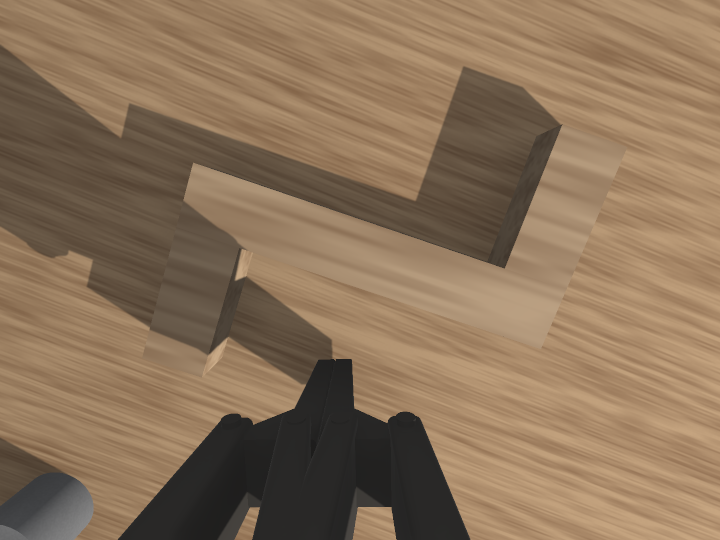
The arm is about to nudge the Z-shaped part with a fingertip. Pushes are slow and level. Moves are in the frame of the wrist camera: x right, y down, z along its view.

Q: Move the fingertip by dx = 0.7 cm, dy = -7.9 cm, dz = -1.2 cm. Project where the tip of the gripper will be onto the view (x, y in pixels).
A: (354, 146)

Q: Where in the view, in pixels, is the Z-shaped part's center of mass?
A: (371, 255)

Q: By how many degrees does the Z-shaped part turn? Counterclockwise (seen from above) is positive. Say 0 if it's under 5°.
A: -26

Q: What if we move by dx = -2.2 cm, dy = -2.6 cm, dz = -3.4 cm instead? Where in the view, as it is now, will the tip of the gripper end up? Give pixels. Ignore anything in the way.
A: (242, 319)

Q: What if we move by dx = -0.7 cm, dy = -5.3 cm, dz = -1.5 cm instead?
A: (311, 224)

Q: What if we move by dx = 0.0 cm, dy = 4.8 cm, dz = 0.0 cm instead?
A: (335, 520)
